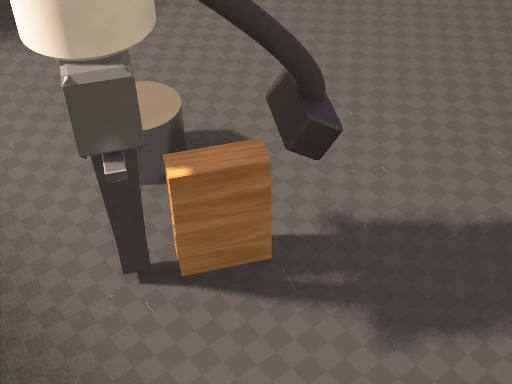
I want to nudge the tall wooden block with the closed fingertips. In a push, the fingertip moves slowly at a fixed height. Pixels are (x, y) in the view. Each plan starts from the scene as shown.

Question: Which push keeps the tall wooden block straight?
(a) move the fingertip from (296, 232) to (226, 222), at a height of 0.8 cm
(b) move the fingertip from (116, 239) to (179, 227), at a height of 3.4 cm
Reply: (b)
